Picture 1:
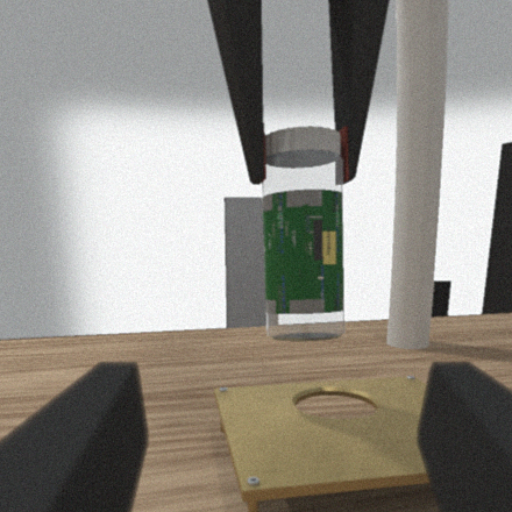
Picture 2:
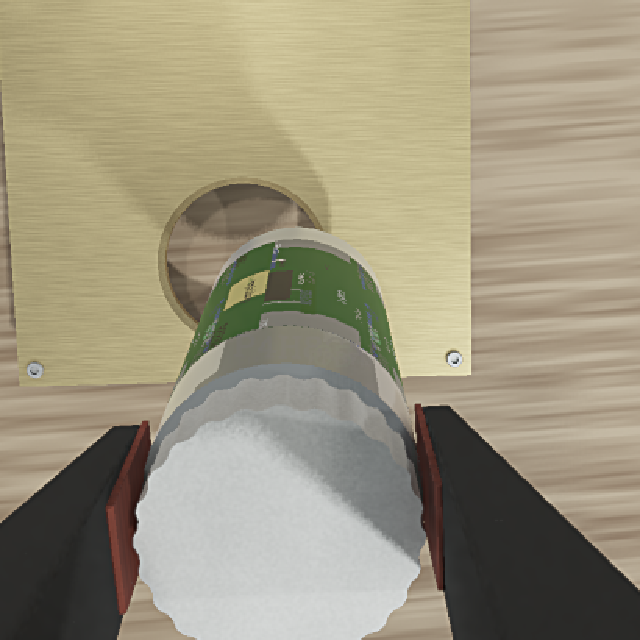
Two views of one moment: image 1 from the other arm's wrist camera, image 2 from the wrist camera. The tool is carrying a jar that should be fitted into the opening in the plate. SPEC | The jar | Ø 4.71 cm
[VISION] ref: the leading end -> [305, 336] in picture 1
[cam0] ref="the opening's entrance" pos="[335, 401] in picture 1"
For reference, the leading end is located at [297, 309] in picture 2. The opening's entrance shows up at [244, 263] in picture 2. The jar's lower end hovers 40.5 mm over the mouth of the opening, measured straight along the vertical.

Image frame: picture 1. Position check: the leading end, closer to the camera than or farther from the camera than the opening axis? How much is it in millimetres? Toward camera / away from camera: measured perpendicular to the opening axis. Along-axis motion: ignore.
farther, 2 mm
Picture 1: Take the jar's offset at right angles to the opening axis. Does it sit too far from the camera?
Yes.
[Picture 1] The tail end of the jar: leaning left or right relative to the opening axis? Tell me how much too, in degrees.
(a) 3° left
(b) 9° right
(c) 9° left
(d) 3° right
a
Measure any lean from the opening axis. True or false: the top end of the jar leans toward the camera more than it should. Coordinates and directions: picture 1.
False
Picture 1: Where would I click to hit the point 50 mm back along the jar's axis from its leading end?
[303, 252]
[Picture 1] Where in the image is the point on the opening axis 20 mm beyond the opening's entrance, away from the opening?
[337, 370]
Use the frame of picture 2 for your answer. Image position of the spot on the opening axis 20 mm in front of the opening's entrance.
[237, 272]
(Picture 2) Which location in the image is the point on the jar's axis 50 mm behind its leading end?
[292, 378]
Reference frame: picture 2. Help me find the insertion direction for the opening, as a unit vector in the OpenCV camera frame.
[-0.04, -0.12, 0.99]
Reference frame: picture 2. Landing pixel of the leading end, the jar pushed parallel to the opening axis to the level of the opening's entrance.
[302, 285]
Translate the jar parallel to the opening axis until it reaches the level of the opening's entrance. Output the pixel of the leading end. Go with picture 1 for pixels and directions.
[304, 399]
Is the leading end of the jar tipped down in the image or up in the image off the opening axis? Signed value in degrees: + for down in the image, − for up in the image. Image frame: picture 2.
-7
